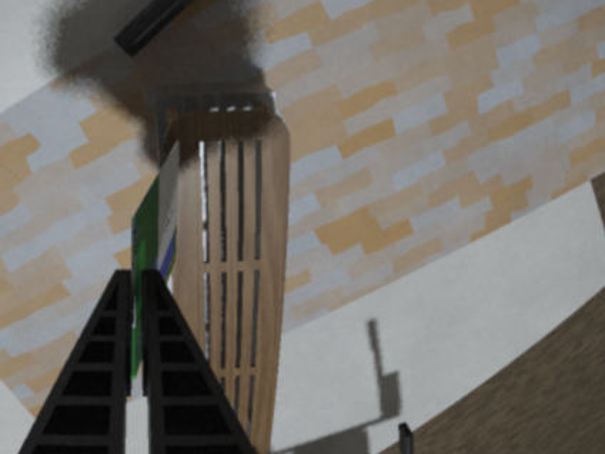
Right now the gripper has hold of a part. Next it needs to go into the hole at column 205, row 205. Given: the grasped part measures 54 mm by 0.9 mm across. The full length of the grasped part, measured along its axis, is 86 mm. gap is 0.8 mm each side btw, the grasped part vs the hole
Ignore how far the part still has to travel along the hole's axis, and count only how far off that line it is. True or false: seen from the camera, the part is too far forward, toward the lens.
True
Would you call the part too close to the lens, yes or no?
Yes
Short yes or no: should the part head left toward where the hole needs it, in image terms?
No
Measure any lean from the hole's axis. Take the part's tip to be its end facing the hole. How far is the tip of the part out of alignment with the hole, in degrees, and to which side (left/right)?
12 degrees, right
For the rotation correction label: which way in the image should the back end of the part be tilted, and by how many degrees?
Right, 12°
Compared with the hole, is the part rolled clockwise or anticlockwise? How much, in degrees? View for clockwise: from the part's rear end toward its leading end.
clockwise, 4°
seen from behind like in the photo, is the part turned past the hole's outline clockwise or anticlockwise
clockwise
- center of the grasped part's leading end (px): (176, 201)
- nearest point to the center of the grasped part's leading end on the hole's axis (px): (205, 205)
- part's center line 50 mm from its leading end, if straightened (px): (186, 253)
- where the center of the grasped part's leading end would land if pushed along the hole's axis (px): (176, 201)
